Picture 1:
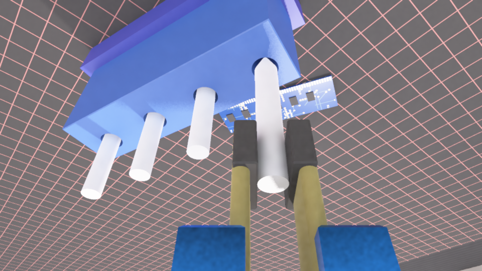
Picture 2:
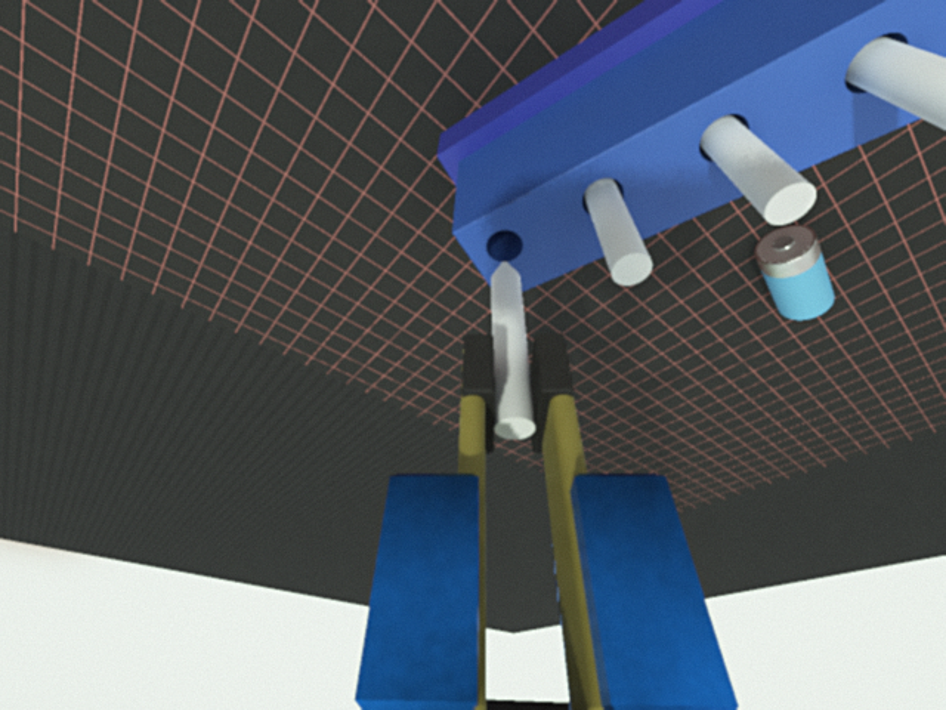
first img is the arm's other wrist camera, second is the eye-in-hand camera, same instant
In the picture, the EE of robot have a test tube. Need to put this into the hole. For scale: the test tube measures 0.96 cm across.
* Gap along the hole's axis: 0.16 cm
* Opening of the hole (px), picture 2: (504, 246)
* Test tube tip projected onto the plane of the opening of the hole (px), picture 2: (504, 261)
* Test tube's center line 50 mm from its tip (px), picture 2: (511, 376)
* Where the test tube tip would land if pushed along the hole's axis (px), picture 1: (265, 57)
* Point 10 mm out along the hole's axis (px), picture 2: (505, 264)
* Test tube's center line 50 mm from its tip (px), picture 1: (270, 144)
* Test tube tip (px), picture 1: (265, 59)
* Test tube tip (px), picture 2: (504, 264)
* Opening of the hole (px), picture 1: (265, 68)
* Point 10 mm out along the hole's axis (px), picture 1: (265, 82)
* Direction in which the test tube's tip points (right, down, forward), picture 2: [0.02, -0.74, 0.68]

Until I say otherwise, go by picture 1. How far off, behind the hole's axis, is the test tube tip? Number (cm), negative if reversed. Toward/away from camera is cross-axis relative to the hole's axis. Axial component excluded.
-0.60

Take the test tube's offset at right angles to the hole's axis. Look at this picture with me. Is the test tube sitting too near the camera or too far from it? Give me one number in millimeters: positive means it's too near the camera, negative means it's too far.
+6.0 mm
